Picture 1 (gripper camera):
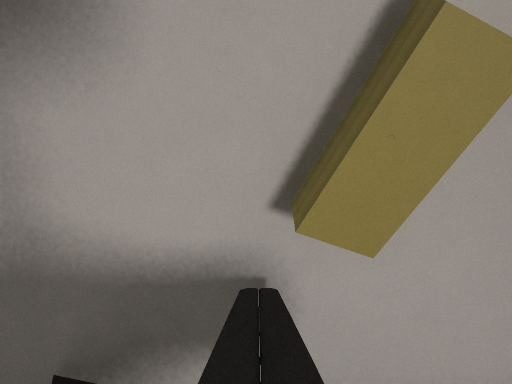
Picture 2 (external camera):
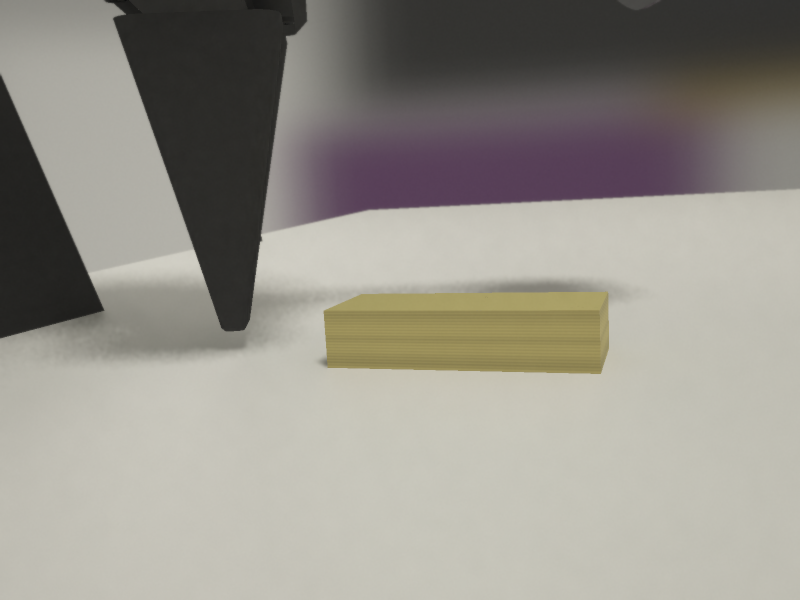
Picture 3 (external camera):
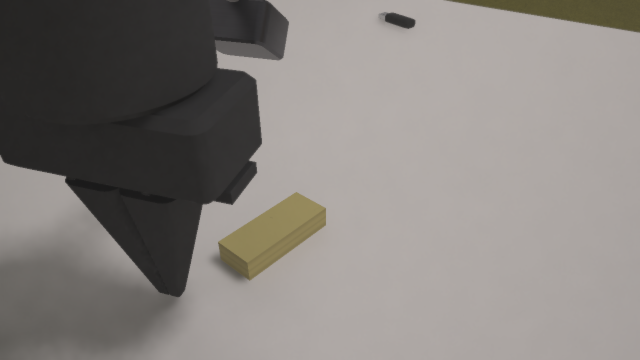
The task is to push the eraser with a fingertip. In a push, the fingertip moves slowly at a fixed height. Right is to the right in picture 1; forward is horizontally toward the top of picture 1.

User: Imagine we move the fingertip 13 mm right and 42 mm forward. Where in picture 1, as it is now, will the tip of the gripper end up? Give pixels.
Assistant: [309, 184]

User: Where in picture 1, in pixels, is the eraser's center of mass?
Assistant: [393, 142]

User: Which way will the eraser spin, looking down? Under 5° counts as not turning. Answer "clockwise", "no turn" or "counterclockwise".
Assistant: clockwise
